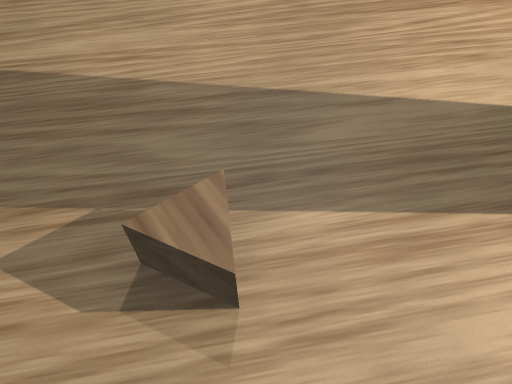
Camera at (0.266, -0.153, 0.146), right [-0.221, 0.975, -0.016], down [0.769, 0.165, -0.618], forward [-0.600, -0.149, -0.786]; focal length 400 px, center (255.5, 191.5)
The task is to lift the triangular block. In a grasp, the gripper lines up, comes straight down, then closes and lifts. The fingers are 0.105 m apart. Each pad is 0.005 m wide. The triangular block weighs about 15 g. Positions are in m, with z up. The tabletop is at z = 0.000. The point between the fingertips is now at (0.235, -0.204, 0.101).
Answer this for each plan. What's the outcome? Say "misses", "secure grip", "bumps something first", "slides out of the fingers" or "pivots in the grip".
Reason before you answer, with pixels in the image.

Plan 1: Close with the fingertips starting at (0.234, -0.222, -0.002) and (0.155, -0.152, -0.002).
Open fingertips: (98, 343) and (316, 205)
Their height above the table: -0.002 m
Way in: a finger hits the table at (313, 198).
Answer: bumps something first
